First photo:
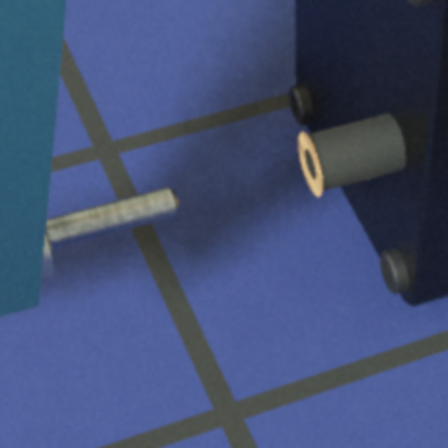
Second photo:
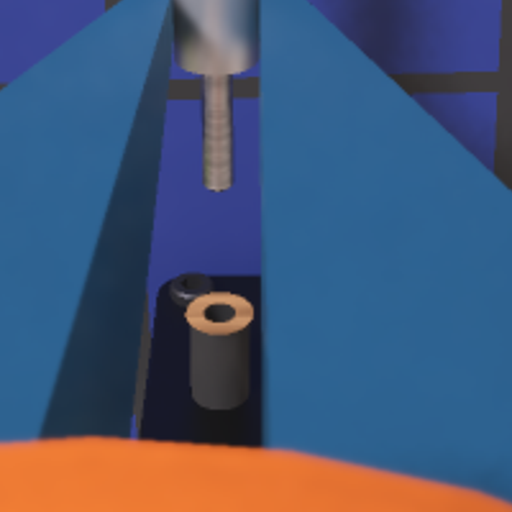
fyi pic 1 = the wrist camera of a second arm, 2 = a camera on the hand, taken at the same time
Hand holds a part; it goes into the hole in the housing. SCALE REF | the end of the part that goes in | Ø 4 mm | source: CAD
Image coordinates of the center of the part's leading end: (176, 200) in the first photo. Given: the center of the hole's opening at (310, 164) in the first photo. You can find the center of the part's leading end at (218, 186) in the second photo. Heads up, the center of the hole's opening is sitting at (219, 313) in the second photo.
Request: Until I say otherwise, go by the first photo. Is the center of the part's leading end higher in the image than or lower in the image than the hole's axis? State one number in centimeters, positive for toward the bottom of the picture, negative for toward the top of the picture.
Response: 0.0
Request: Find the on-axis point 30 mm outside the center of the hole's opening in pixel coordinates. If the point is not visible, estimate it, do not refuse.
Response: (97, 221)
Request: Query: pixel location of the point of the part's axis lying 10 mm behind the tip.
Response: (103, 219)
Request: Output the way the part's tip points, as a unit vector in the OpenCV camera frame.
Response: [0.92, -0.28, 0.27]
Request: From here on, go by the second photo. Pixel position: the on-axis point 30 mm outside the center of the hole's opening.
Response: (217, 110)
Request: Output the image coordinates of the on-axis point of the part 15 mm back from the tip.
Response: (217, 79)
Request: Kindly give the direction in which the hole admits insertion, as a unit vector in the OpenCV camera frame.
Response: [0.00, 0.94, 0.34]
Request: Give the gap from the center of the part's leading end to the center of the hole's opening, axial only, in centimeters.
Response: 1.9 cm
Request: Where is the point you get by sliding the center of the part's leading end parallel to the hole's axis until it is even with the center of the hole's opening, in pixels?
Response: (219, 313)
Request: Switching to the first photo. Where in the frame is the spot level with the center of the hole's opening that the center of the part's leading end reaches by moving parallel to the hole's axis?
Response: (310, 164)
